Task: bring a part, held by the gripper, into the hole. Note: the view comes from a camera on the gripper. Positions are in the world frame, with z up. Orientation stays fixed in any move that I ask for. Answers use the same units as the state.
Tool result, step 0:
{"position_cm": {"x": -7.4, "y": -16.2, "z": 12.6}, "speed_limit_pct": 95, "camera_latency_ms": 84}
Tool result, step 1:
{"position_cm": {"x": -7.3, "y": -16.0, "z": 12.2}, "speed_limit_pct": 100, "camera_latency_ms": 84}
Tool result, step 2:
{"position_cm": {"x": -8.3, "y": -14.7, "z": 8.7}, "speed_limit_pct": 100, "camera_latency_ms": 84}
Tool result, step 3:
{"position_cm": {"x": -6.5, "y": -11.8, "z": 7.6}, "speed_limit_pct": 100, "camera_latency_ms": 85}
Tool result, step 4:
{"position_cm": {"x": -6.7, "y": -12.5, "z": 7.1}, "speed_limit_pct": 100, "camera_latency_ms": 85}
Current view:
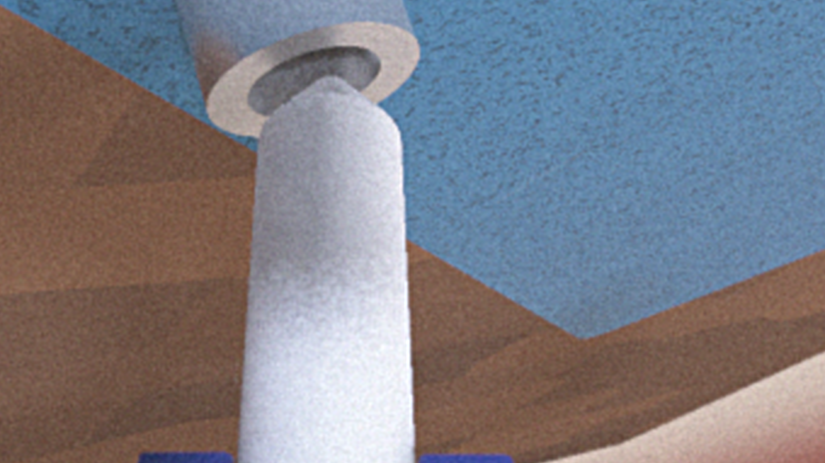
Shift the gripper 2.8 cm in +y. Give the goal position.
{"x": -6.7, "y": -9.7, "z": 7.1}
